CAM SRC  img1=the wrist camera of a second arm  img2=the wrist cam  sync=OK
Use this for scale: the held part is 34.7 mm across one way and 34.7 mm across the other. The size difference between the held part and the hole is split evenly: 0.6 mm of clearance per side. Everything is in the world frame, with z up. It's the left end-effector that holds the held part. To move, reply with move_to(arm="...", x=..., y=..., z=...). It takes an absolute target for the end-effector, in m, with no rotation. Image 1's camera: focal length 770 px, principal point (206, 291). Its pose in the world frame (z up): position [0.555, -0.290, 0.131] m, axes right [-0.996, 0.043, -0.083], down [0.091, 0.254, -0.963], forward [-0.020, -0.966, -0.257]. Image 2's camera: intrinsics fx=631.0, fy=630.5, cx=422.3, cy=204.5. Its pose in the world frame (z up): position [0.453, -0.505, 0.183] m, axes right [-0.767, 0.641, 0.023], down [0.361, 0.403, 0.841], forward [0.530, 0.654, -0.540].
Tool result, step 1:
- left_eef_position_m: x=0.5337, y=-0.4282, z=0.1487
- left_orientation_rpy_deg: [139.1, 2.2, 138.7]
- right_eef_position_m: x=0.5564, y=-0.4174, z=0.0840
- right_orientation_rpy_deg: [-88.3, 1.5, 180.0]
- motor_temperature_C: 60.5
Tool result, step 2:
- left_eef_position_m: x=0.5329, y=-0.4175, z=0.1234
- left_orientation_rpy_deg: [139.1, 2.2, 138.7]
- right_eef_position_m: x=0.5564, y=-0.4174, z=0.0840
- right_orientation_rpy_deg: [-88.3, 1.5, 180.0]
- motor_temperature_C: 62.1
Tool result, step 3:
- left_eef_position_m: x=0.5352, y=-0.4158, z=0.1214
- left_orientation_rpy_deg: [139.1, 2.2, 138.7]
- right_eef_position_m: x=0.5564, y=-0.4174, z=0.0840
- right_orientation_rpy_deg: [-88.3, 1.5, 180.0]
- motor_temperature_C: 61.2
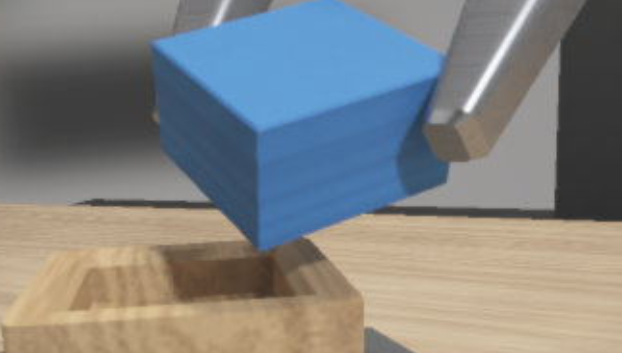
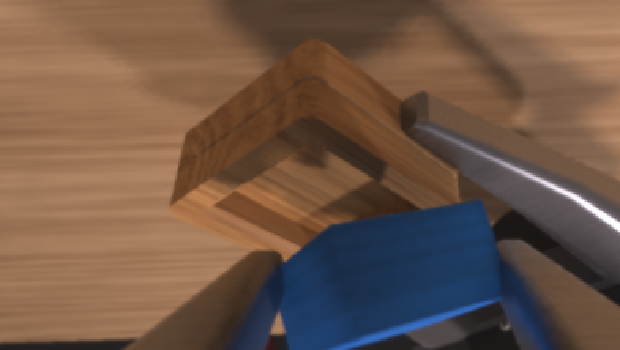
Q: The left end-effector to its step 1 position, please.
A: move_to(arm="left", x=0.5337, y=-0.4282, z=0.1487)
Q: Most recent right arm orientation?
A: [-88.3, 1.5, 180.0]
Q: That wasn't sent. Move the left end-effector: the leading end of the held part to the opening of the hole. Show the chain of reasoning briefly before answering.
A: Now at x=0.5352, y=-0.4158, z=0.1214
Move by x=0.0212, y=0.0025, z=-0.0157
x: 0.5352 + 0.0212 = 0.5564
y: -0.4158 + 0.0025 = -0.4133
z: 0.1214 - 0.0157 = 0.1057
So: move_to(arm="left", x=0.5564, y=-0.4133, z=0.1057)
